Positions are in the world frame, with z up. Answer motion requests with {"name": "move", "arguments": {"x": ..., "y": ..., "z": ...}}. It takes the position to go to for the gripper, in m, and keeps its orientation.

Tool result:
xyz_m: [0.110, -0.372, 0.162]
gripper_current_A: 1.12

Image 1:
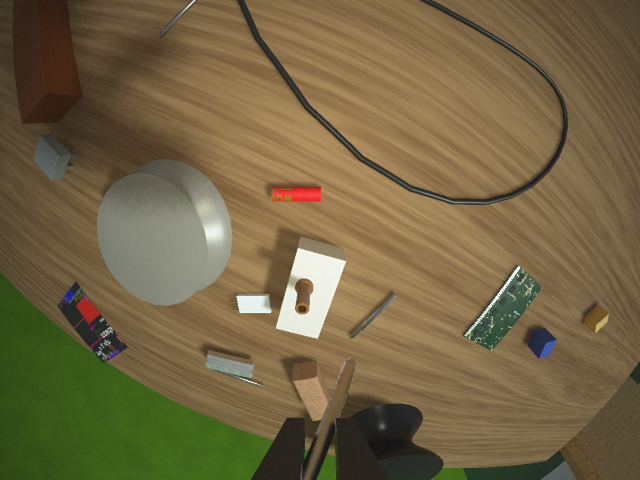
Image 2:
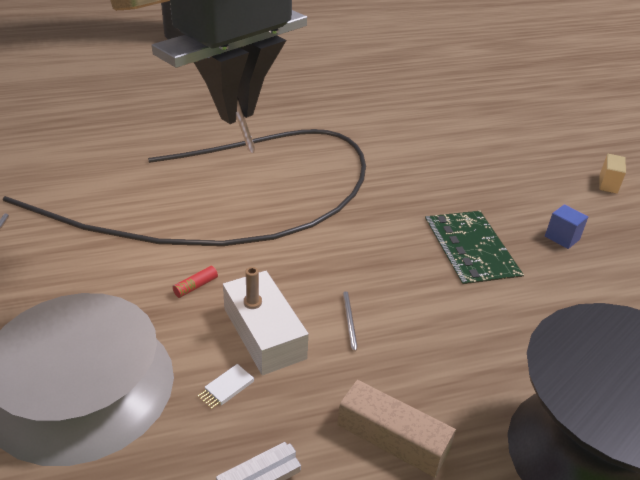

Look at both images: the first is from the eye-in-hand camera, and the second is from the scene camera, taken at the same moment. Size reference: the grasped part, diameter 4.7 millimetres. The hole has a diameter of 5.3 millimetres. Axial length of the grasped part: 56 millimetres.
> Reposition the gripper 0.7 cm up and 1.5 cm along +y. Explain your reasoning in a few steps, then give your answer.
Now at [0.110, -0.372, 0.162]
Move by [0.000, 0.015, 0.007]
x: 0.110 + 0.000 = 0.110
y: -0.372 + 0.015 = -0.357
z: 0.162 + 0.007 = 0.169
Final answer: {"name": "move", "arguments": {"x": 0.110, "y": -0.357, "z": 0.169}}
